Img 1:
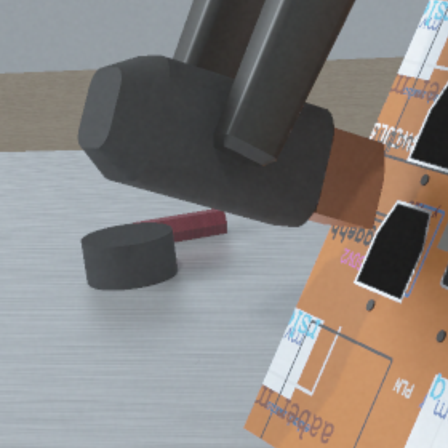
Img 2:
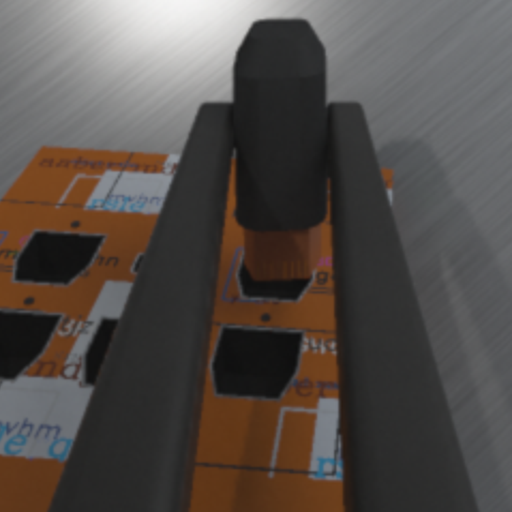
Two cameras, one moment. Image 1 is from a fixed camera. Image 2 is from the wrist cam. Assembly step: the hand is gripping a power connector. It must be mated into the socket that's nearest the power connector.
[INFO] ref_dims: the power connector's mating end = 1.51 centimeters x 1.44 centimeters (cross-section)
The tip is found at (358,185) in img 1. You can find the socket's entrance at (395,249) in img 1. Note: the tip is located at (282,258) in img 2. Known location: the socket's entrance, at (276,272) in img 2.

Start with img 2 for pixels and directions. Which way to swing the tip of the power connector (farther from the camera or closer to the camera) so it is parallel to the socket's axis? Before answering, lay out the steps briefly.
If it were straight, the power connector would be seen about 49° from end-on
It's seen about 57° from end-on
Its tail end leans 57 - 49 = 8° farther from the camera, so its tip points closer to the camera
Final answer: Farther

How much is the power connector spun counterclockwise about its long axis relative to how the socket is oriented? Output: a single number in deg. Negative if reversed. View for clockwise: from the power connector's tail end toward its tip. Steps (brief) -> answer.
Across its tip, its midline runs from (244,259) to (320,256)
Matched to the socket, that would run from (245,256) to (320,259)
So it's rolled about 8° counterclockwise
Final answer: 8

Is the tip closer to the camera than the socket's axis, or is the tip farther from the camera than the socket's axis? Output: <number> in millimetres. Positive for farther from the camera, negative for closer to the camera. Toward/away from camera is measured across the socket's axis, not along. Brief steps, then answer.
Img 2: tip at (282,258), socket at (276,272)
Img 1: tip at (358,185), socket at (395,249)
Let g be the gap along the axis, d the offset away from img 2's camera, and s the offset to the right in img 2
s ≈ 1.4 mm
In img 2 it looks 2.6 mm out along the axis: 0.75 g + 0.66 d = 2.6
In img 1 it looks -7.1 mm across the axis (down is positive): 0.98 d + 0.18 s = -7.1
Solving: g = 10.1 mm, d = -7.5 mm
Final answer: -7.5

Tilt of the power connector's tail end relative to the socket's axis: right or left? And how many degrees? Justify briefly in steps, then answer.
Tip at (282,258)
30 mm back along its center line: (281,116)
If it were straight, that would be at (284,126)
The difference has a component of 3.6 px left
At about 5.27 px/mm, that's 3.6 / 5.27 = 0.7 mm
Its tail end leans asin(0.7 / 30) = 1° that way, so its tip points right
Final answer: 1° left
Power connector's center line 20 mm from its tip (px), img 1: (256,154)
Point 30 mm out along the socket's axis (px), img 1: (248,182)
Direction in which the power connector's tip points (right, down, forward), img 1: [0.78, 0.22, 0.59]
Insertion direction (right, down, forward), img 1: [0.75, 0.35, 0.56]
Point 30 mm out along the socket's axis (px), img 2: (277,150)
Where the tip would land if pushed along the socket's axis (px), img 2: (282,298)
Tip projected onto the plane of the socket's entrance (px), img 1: (405,207)

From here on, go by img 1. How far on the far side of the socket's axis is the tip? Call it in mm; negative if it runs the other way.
2.8

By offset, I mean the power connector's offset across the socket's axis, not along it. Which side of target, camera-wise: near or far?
Far.
